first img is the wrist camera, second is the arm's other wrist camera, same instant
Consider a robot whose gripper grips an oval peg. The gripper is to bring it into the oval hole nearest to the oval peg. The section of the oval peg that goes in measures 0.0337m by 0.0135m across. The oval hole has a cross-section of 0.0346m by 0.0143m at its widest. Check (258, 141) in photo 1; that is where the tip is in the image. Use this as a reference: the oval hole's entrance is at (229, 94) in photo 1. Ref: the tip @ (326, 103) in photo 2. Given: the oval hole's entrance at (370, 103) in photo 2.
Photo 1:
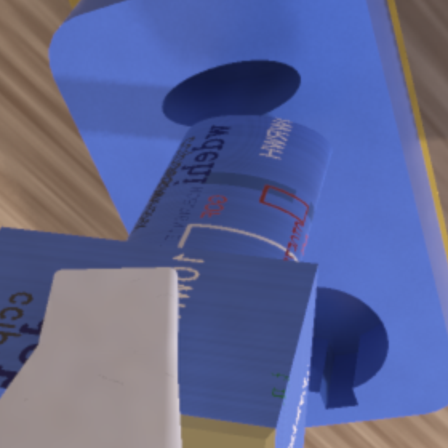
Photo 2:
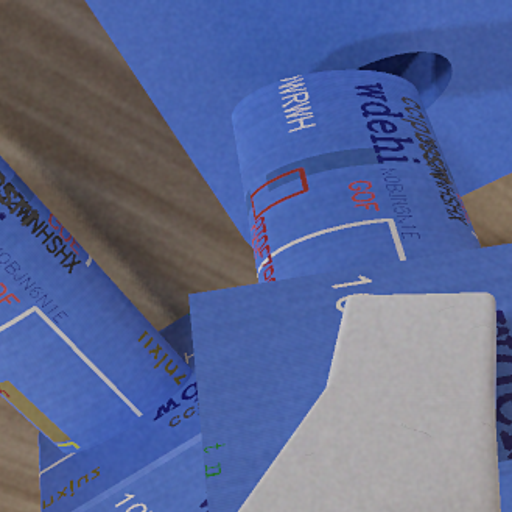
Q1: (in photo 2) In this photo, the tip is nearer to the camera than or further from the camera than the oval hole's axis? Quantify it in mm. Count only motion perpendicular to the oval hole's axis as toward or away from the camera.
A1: 6.7 mm nearer
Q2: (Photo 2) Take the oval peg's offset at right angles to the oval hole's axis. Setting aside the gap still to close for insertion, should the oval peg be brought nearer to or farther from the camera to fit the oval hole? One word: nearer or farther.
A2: farther
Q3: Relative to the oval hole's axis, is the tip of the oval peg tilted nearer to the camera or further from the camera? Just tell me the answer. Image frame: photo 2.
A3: nearer
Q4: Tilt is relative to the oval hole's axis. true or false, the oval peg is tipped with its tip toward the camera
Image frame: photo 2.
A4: true
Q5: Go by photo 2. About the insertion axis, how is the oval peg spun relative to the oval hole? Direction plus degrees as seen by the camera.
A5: CW 19°
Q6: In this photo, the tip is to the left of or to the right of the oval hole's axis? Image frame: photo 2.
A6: left
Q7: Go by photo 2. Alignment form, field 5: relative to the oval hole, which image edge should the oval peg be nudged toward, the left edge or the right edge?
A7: Right edge
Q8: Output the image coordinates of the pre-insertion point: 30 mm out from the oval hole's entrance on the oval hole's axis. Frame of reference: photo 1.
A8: (202, 160)
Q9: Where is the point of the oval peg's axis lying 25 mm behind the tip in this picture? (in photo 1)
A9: (236, 194)
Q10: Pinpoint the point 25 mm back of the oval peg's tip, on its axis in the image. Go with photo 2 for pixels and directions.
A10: (346, 175)
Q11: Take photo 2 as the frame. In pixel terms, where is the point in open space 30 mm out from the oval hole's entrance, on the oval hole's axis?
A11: (393, 176)
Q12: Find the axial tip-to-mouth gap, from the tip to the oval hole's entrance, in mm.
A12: 10.4
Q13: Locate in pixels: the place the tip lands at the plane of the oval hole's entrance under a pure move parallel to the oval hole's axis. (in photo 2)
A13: (320, 80)
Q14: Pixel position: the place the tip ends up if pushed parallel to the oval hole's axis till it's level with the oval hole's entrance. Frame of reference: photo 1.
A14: (266, 120)
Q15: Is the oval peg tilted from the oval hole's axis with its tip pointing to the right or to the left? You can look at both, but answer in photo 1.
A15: right
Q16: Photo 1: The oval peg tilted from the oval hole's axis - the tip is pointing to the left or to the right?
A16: right
